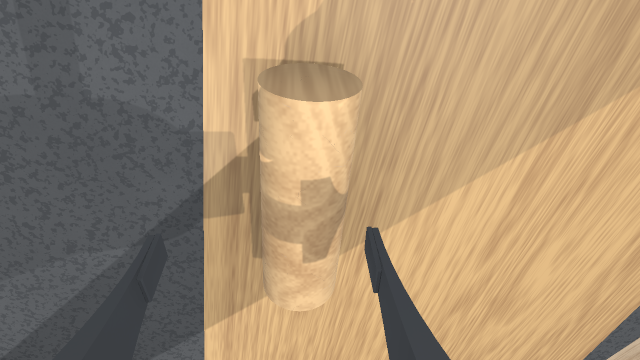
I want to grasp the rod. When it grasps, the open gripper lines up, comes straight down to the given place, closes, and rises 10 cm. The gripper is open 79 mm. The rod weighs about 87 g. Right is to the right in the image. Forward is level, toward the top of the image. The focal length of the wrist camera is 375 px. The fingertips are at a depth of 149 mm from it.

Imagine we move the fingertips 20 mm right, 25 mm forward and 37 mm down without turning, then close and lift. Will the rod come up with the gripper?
Yes.

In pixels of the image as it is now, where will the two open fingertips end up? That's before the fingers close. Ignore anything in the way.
(221, 140) and (400, 137)
